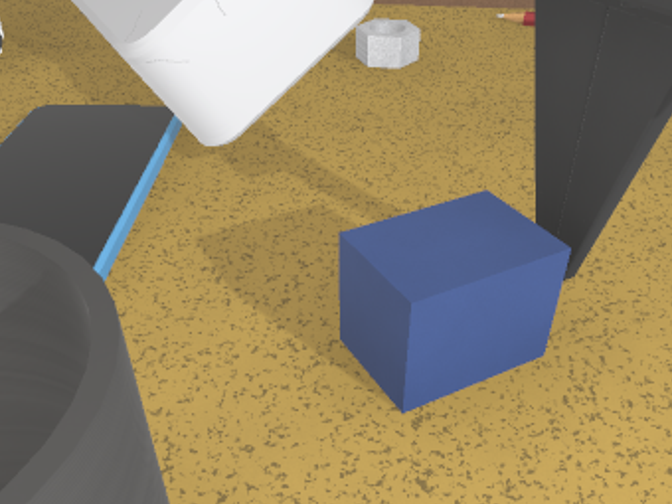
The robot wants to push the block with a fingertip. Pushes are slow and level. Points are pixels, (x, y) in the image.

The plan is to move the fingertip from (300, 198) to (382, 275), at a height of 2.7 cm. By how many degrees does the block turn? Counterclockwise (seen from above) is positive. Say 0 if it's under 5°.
25
